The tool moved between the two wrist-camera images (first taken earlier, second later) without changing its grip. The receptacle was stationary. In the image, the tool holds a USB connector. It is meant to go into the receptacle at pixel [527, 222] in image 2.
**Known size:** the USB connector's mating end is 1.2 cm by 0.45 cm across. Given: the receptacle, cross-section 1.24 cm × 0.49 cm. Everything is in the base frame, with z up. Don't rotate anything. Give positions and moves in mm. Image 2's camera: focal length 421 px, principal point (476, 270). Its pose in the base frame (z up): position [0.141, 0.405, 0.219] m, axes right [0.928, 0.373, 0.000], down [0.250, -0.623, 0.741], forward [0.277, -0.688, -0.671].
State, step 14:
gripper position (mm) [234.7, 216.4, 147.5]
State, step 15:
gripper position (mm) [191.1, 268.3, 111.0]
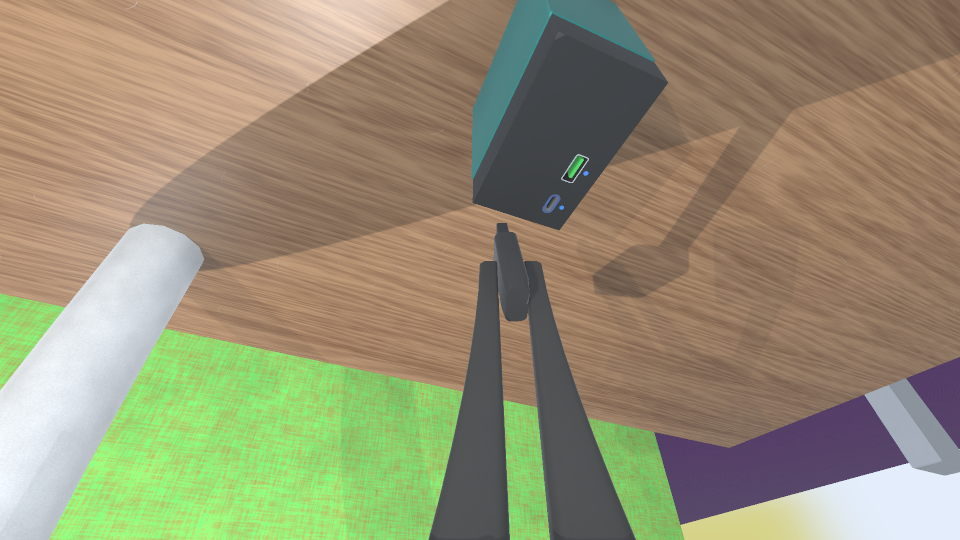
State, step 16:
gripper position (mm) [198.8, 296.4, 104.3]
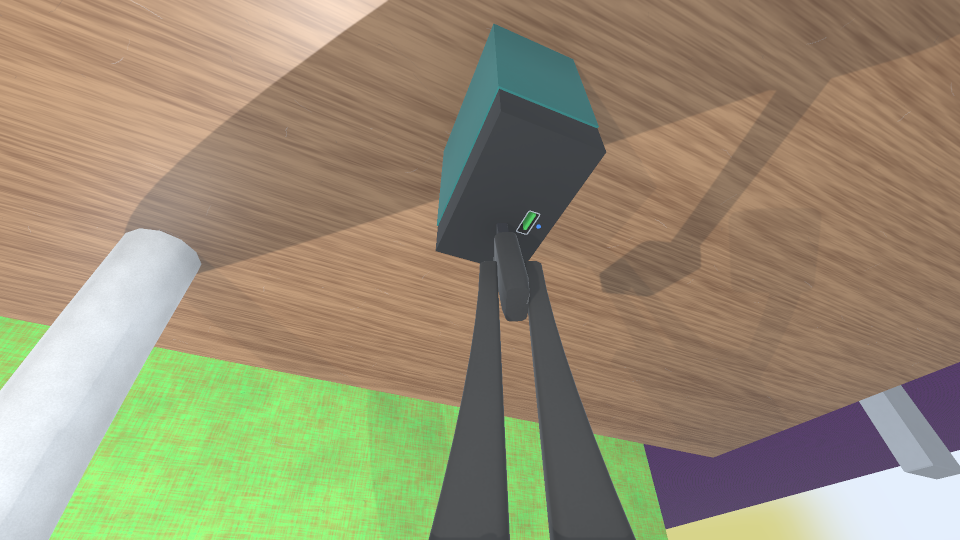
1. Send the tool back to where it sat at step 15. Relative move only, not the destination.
[-7.7, -28.1, 6.7]
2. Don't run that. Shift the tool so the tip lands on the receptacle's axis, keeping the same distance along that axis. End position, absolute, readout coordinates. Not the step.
[207.8, 305.1, 104.3]
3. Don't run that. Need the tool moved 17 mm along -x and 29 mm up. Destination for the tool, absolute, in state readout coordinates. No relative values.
[181.8, 296.4, 133.3]
